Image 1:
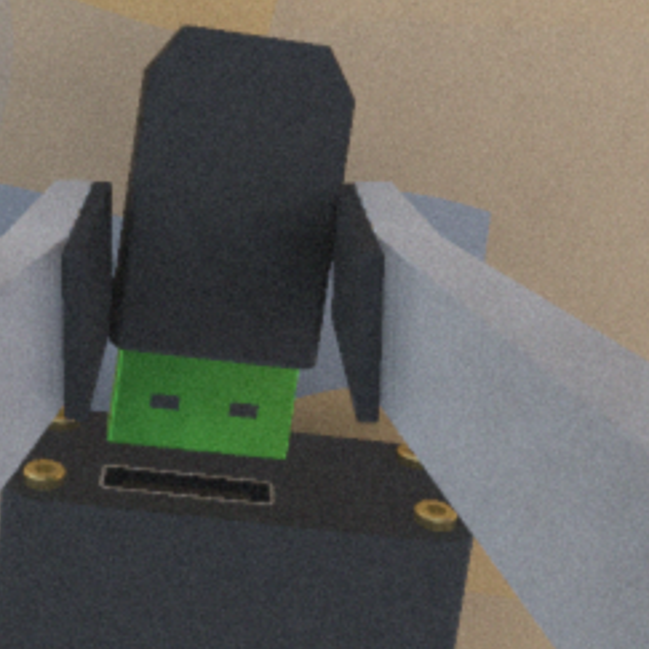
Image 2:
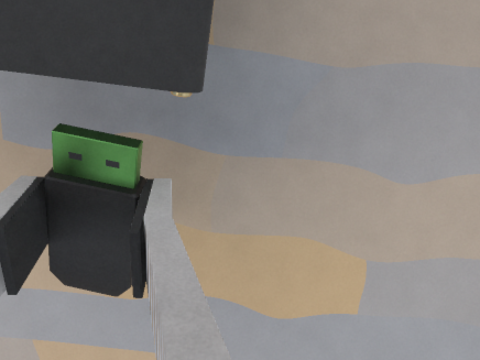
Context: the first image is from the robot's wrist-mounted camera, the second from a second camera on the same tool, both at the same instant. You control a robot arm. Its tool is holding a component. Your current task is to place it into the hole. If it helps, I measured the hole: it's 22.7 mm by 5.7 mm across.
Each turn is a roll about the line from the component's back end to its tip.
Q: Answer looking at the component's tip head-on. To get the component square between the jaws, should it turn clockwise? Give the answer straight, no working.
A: No
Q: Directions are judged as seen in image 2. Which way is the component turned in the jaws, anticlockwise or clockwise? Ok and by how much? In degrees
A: Clockwise, 7.6 degrees
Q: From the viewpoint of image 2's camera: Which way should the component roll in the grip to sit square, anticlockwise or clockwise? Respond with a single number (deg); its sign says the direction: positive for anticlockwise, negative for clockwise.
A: 7.6
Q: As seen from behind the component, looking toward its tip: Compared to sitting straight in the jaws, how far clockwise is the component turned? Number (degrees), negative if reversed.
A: -7.6
